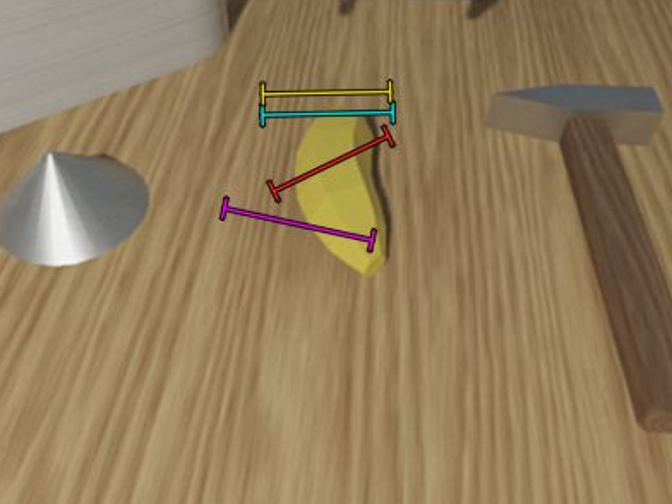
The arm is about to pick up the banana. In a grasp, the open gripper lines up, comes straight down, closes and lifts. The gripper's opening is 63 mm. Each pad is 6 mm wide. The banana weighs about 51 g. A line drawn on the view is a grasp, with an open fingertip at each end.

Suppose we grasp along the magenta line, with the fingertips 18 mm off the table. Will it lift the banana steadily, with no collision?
No.
